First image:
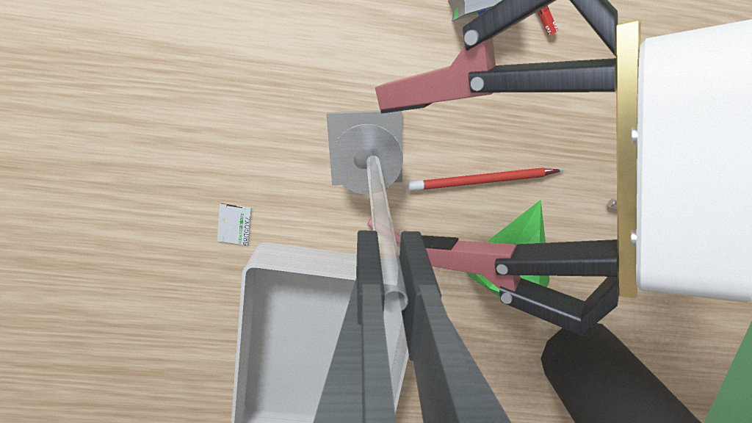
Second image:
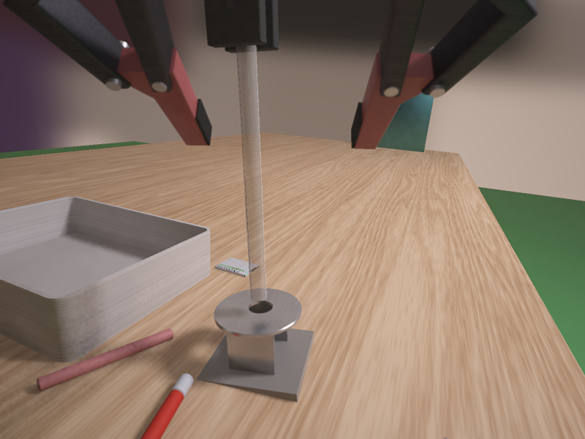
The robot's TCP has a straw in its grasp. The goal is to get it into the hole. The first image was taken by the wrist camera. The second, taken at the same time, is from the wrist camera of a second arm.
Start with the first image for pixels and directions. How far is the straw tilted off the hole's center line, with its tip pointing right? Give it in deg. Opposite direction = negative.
0
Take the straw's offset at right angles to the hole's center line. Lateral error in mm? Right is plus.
6 mm
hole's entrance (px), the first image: [364, 159]
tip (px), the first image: [373, 162]
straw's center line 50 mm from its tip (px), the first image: [377, 188]
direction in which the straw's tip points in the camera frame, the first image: [-0.06, -0.40, 0.92]
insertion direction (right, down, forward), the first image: [-0.06, -0.40, 0.92]
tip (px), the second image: [258, 297]
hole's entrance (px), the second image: [260, 306]
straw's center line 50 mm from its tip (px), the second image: [254, 210]
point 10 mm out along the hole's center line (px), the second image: [259, 291]
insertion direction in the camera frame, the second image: [0.01, 0.96, 0.29]
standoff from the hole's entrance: 9 mm
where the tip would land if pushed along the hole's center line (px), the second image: [259, 312]
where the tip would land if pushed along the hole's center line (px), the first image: [372, 158]
